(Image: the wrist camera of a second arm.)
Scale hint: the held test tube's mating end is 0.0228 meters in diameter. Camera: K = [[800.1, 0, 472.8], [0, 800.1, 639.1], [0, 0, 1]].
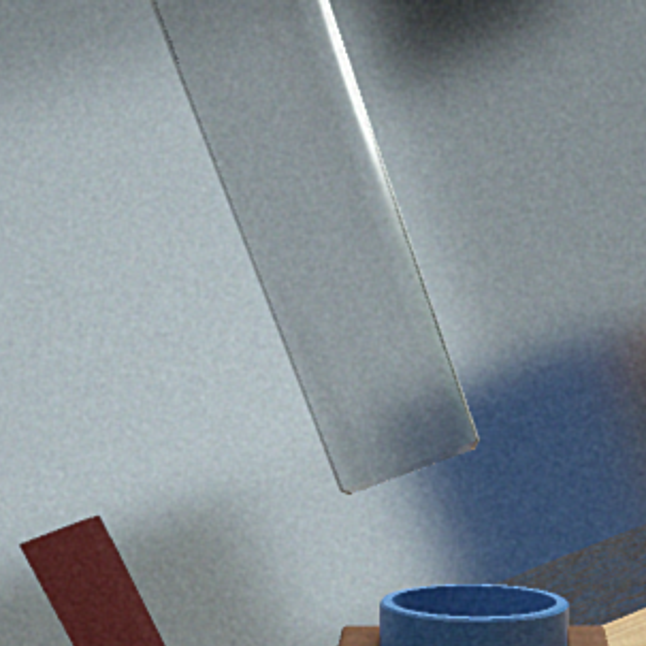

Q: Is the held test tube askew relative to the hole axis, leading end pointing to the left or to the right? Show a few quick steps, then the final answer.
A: Leading end at [412, 472]
50 mm back along its center line: [286, 130]
If it were straight, that would be at [409, 106]
The difference has a component of 124.7 px to the left
At about 7.17 px/mm, that's 124.7 / 7.17 = 17.4 mm
Its rear end leans asin(17.4 / 50) = 20° that way, so its leading end points to the right
=> Right
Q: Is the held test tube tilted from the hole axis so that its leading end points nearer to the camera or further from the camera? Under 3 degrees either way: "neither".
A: neither
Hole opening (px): [474, 599]
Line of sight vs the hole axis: 79 degrees
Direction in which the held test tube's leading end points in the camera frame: [0.34, 0.92, 0.21]
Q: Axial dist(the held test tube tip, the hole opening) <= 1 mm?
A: No
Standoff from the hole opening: 19.4 mm
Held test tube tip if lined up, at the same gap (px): [475, 473]
